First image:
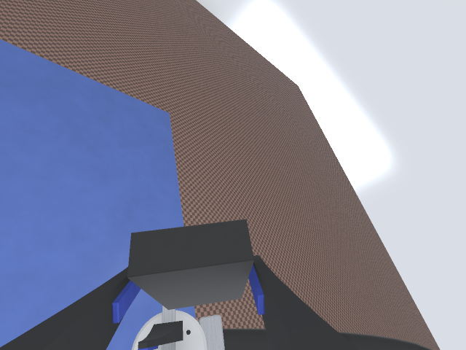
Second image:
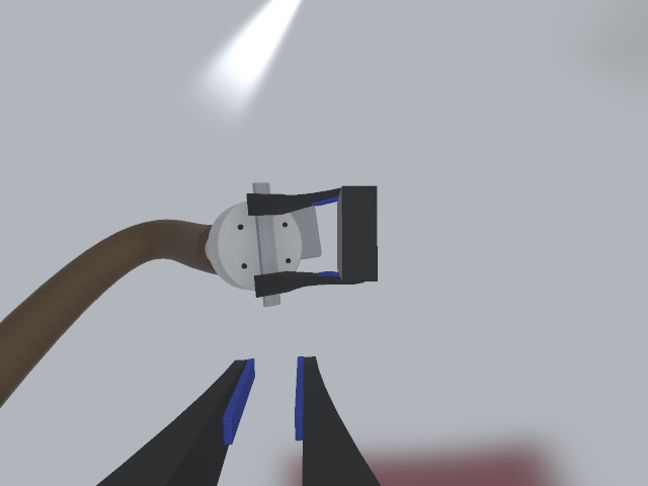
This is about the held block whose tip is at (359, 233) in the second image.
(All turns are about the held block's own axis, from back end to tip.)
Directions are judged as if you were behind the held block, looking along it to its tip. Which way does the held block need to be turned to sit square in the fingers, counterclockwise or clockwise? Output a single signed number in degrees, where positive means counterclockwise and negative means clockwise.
-5
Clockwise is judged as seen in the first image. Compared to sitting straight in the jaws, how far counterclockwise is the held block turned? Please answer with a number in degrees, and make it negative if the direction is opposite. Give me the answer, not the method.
5
